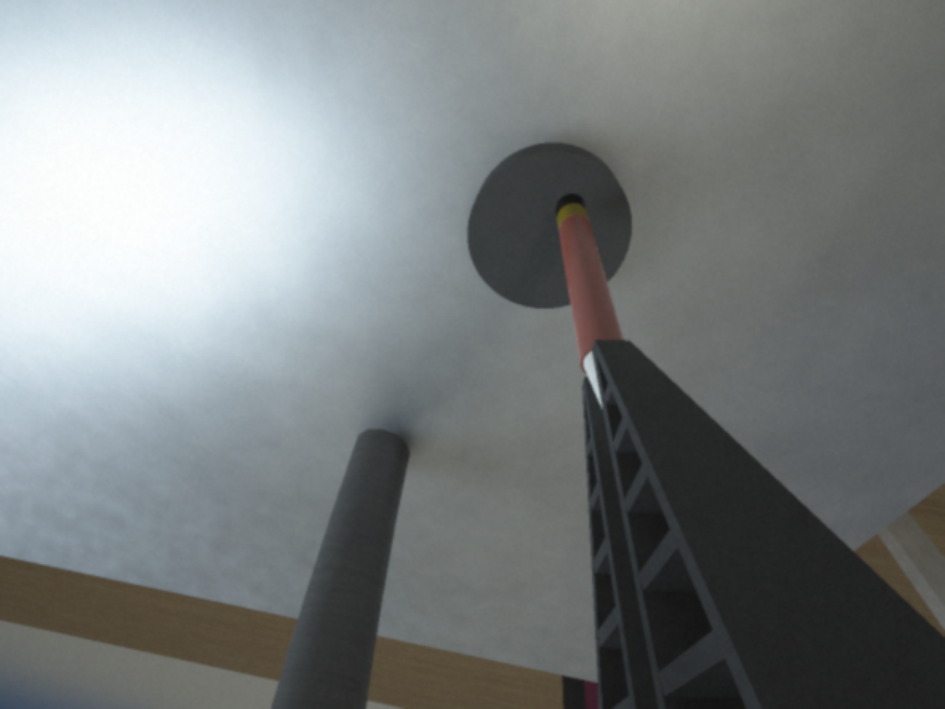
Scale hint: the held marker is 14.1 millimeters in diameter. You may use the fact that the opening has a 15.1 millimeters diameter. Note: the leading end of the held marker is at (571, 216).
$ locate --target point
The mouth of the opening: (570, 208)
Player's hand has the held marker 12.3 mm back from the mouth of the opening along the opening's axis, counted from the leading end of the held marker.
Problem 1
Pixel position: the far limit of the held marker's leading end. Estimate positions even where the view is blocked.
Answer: (574, 228)

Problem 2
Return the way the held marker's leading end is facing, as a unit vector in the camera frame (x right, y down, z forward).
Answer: [0.09, -0.65, 0.75]

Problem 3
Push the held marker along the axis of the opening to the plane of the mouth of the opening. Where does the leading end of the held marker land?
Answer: (570, 209)

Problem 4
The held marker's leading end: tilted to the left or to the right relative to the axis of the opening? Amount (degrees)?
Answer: 0.7° left

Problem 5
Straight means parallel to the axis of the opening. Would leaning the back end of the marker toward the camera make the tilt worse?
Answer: No
